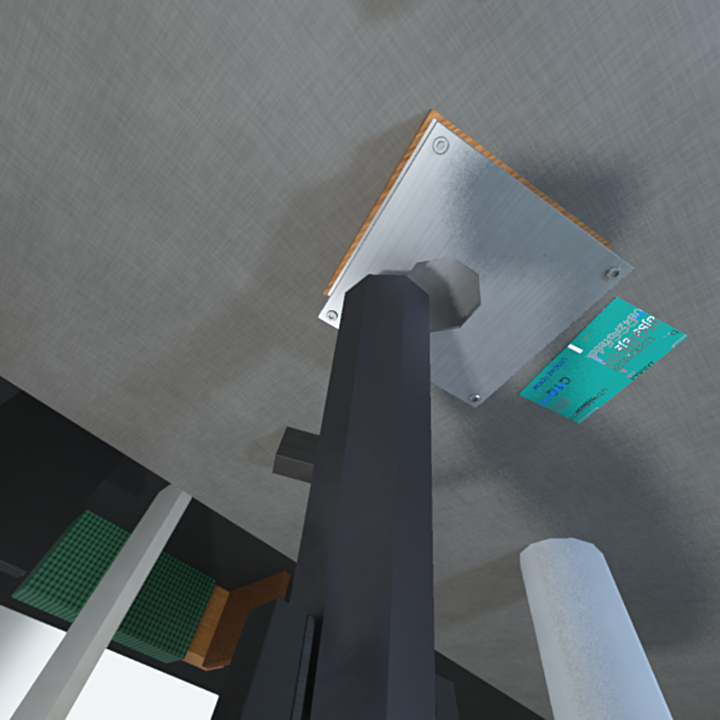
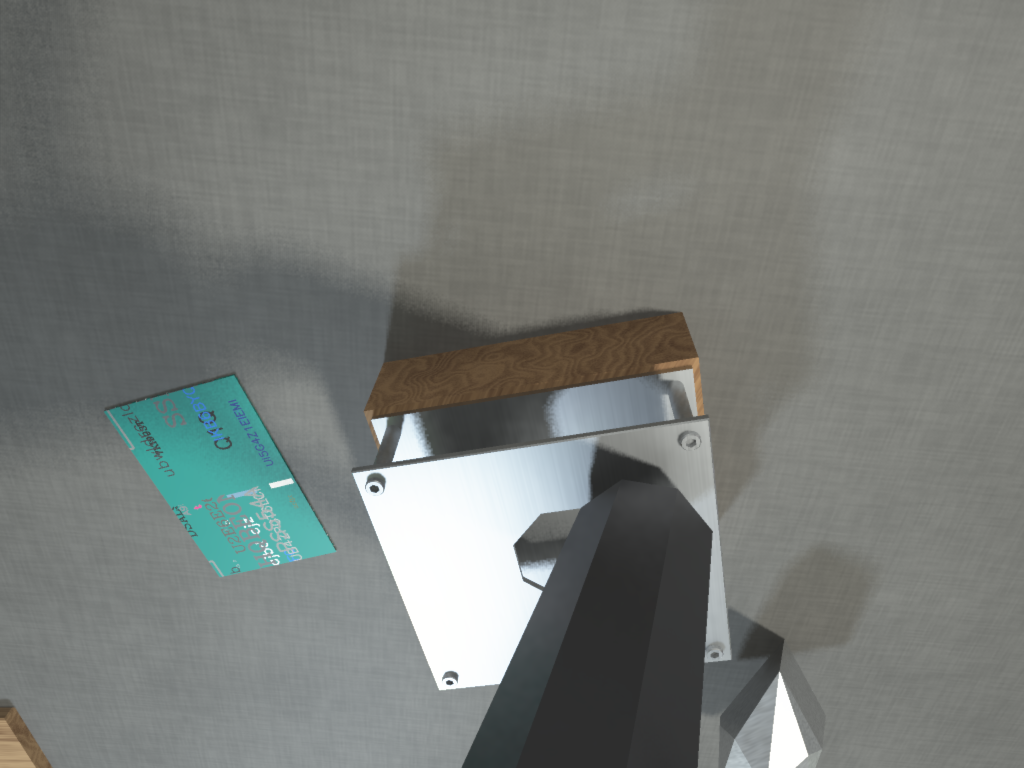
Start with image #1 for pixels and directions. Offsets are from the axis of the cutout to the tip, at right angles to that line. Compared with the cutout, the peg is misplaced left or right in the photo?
Left

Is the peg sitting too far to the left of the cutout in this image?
Yes

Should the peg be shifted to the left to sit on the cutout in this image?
No

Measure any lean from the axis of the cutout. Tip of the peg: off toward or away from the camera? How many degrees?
Toward, 19°
